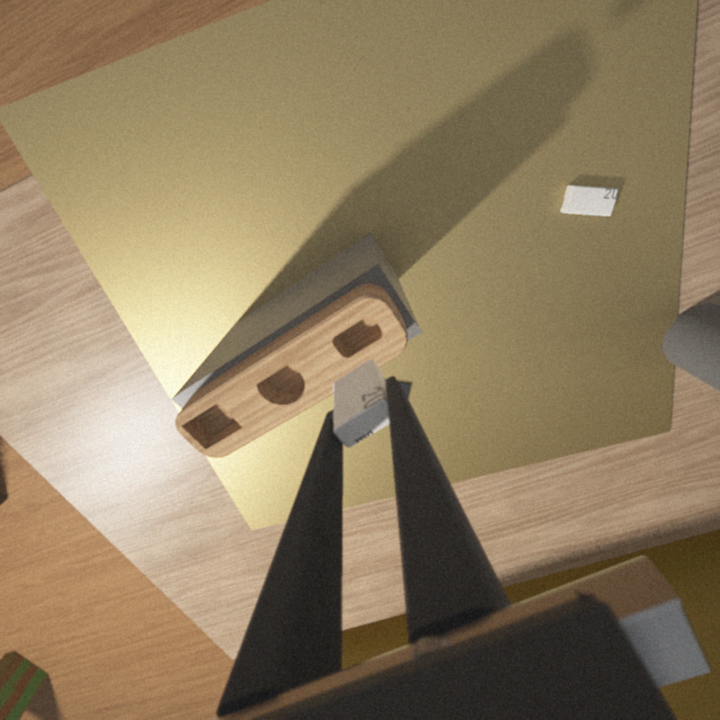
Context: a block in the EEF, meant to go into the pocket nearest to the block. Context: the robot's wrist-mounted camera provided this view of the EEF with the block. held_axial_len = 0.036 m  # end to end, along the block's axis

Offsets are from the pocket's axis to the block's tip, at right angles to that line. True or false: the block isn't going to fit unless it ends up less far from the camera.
True
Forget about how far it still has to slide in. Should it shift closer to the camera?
Yes
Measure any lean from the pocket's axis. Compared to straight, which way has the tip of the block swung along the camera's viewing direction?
Away from the camera
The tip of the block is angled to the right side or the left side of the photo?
It is angled to the left side.
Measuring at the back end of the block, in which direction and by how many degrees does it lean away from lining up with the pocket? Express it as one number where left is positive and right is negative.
-4°
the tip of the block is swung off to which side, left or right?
left
